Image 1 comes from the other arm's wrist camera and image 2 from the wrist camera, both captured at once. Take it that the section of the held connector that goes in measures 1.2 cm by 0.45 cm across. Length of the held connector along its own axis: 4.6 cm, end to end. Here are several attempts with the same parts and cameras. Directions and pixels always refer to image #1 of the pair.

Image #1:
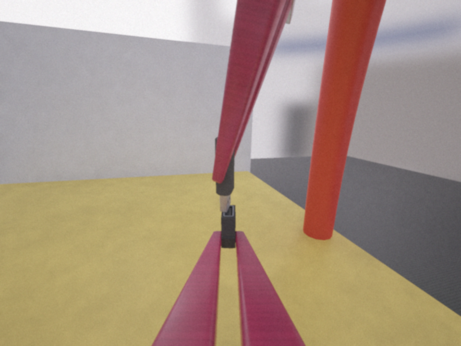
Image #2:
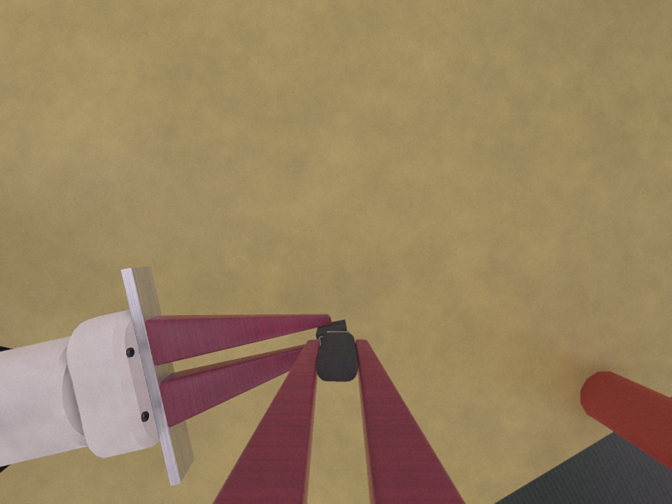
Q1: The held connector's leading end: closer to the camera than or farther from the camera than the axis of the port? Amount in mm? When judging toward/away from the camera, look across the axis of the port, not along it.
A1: 4 mm farther
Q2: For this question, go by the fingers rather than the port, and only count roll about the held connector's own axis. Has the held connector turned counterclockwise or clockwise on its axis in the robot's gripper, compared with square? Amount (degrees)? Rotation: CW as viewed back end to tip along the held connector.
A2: 0.0 degrees
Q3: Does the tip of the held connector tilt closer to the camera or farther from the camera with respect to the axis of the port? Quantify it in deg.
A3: 1.1 degrees farther
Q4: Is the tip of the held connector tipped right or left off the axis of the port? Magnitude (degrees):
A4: 0.0 degrees

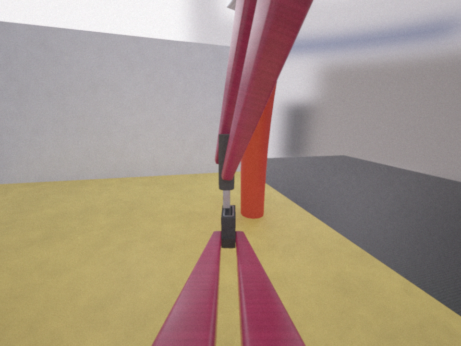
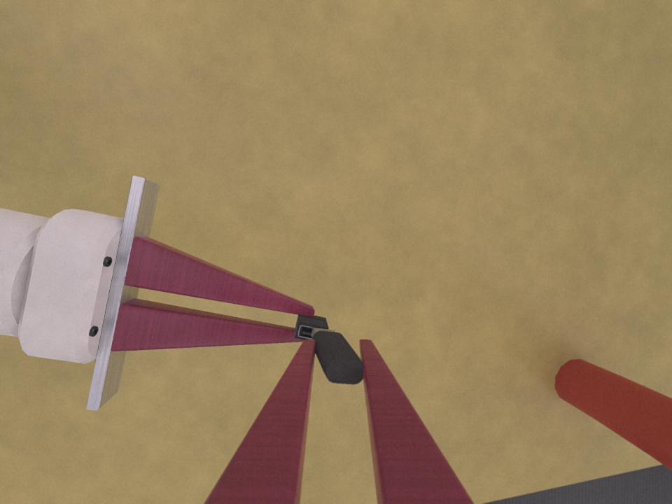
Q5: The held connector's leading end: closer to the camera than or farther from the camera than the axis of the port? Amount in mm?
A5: 6 mm farther
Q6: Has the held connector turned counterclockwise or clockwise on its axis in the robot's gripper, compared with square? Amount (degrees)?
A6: 10.9 degrees clockwise
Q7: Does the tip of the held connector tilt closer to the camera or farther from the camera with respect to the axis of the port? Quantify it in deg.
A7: 7.7 degrees closer
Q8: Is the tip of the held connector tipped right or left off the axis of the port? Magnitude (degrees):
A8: 0.3 degrees left

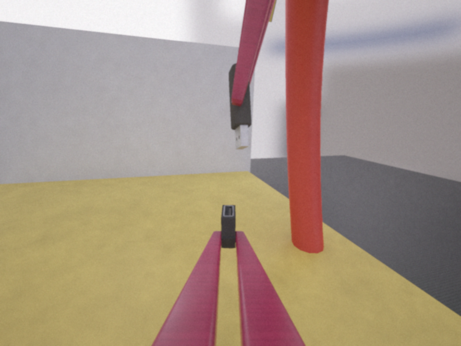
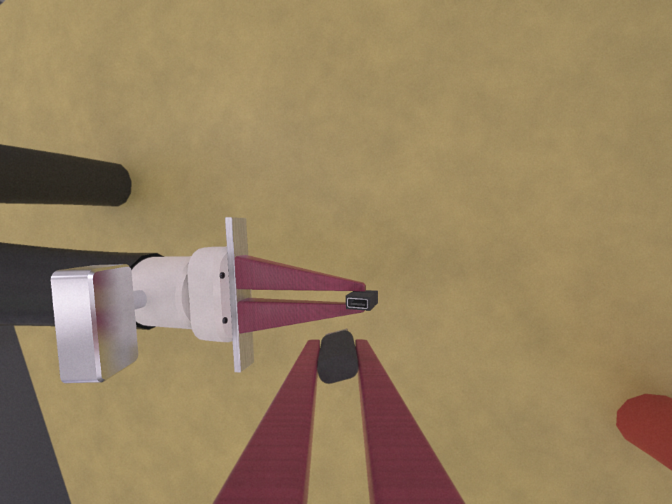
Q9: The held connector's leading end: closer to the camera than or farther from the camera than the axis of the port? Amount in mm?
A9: 1 mm farther
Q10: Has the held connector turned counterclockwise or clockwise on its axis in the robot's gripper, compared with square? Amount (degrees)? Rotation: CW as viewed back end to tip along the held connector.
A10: 14.9 degrees counterclockwise
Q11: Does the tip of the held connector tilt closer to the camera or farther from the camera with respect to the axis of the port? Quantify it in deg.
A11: 20.7 degrees closer
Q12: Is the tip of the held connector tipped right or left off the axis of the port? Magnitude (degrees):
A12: 3.4 degrees right

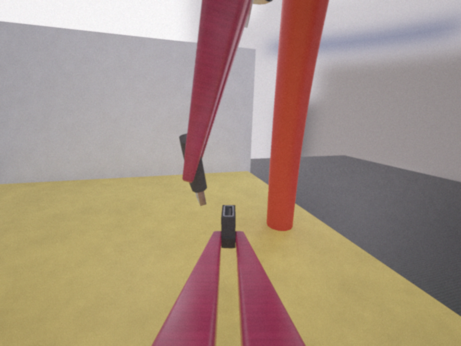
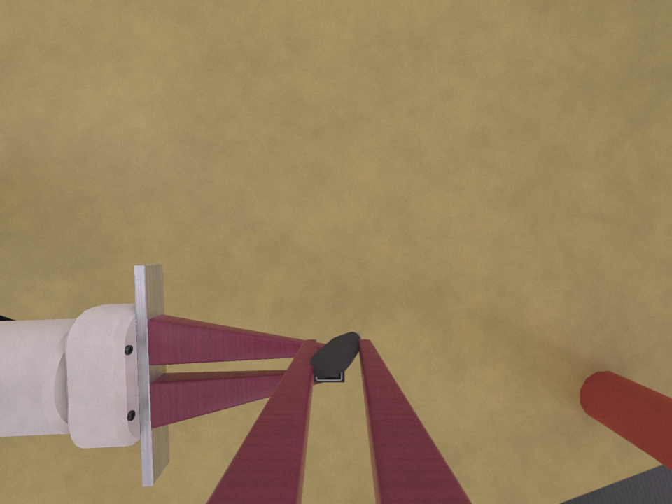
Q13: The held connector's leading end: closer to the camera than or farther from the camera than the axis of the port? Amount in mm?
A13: 13 mm farther
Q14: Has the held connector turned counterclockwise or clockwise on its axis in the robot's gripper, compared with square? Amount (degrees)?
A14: 20.7 degrees counterclockwise
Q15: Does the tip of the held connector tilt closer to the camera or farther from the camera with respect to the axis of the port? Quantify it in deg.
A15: 11.8 degrees farther
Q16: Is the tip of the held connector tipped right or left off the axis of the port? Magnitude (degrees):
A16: 6.3 degrees right

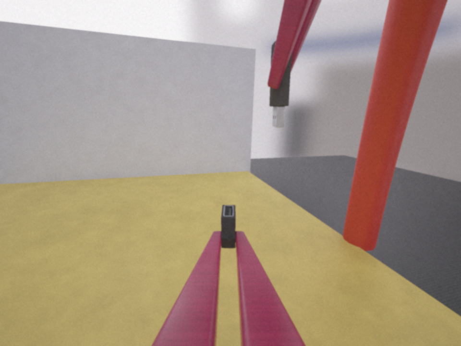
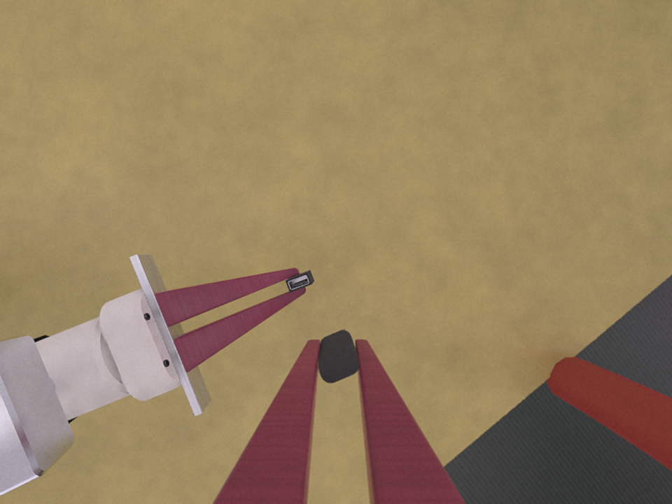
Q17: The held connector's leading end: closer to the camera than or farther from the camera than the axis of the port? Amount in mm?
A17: 19 mm farther
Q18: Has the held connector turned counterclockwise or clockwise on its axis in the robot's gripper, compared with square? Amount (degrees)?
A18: 22.4 degrees counterclockwise
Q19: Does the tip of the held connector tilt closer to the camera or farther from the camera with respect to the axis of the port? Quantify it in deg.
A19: 2.3 degrees closer
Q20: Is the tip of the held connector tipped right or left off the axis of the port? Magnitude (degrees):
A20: 1.4 degrees right
